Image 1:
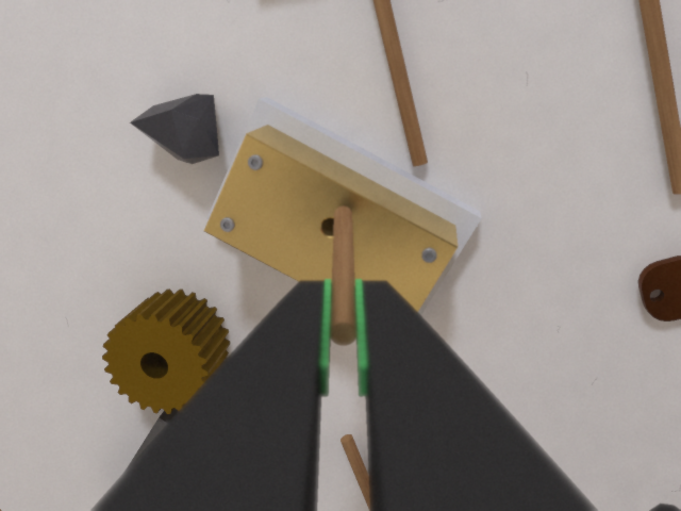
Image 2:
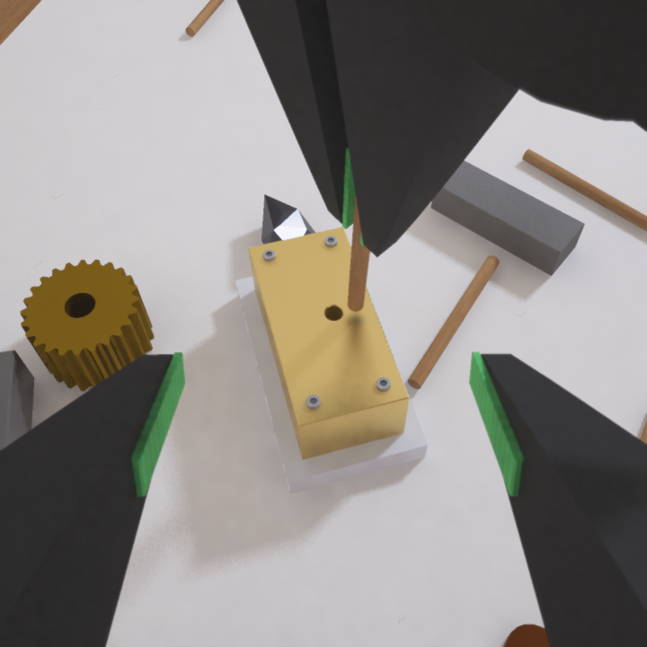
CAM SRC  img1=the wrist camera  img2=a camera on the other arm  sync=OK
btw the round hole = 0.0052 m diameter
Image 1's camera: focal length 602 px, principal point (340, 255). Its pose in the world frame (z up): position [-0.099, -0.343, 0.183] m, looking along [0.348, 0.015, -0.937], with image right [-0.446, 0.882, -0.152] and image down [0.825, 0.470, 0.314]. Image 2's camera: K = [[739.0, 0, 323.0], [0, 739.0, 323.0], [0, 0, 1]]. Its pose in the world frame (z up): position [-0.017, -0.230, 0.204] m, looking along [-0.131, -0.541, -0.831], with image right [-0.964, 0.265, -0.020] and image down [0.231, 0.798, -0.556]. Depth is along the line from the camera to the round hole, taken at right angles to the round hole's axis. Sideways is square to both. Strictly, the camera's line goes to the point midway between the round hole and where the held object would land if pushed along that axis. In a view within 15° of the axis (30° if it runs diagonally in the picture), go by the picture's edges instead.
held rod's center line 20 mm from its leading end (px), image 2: (358, 271)
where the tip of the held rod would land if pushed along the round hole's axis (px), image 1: (345, 211)
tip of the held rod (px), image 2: (355, 304)
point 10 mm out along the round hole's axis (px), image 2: (333, 292)
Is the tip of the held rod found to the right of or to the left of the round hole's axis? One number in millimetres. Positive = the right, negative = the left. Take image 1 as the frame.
1.1
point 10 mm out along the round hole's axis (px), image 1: (323, 238)
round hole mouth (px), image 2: (333, 312)
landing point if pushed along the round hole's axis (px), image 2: (355, 311)
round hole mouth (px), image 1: (330, 227)
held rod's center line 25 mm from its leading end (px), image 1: (343, 254)
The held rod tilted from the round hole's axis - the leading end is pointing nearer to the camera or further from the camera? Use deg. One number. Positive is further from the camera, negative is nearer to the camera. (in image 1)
-1
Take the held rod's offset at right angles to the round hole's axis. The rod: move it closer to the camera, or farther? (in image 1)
Farther
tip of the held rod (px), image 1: (343, 214)
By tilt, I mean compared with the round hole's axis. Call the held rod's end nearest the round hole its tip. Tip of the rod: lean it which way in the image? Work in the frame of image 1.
Right
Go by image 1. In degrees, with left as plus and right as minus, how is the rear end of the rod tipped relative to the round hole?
-10°
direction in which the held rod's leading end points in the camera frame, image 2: [0.00, 0.40, 0.92]
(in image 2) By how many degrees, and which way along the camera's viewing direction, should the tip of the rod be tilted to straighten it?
10° toward the camera
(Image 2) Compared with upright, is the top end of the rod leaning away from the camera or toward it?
toward
